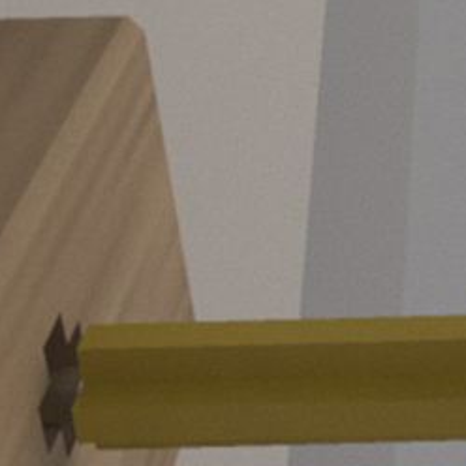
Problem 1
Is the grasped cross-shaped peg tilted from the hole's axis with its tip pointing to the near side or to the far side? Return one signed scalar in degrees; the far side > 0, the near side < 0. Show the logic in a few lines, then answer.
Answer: Tip at (92, 387)
20 mm back along its center line: (350, 380)
If it were straight, that would be at (350, 380)
The difference has a component of 0.0 px to the far side
At about 2.34 px/mm, that's 0.0 / 2.34 = 0.0 mm
Its tail end leans asin(0.0 / 20) = 0° that way
Final answer: 0
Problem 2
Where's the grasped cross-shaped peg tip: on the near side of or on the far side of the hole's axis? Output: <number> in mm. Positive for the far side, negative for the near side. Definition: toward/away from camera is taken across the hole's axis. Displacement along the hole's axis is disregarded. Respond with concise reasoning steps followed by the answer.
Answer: Tip at (92, 387), hole at (64, 386)
Gap along the axis ≈ 2.4 mm
Pushed straight in, it lands at (60, 388)
Its miss has a component of 3.2 px to the near side
Scale that way ≈ 4.31 px/mm
Offset = 3.2 / 4.31 = 0.7 mm
Final answer: -0.7
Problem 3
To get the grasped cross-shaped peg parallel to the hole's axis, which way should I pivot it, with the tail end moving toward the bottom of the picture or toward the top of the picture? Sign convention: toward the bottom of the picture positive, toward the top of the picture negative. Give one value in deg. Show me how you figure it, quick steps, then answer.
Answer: Tip at (92, 387)
20 mm back along its center line: (350, 380)
If it were straight, that would be at (350, 380)
The difference has a component of 0.0 px toward the top of the picture
At about 13.09 px/mm, that's 0.0 / 13.09 = 0.0 mm
Its tail end leans asin(0.0 / 20) = 0° that way
Final answer: 0
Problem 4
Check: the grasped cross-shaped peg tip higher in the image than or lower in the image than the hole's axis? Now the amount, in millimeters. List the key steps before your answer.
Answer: Tip at (92, 387), hole at (64, 386)
Gap along the axis ≈ 2.4 mm
Pushed straight in, it lands at (60, 388)
Its miss has a component of 2.3 px toward the bottom of the picture
Scale that way ≈ 13.11 px/mm
Offset = 2.3 / 13.11 = 0.2 mm
Final answer: lower, 0.2 mm
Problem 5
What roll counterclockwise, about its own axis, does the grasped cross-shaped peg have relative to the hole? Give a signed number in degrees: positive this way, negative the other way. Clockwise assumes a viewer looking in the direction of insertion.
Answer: -2
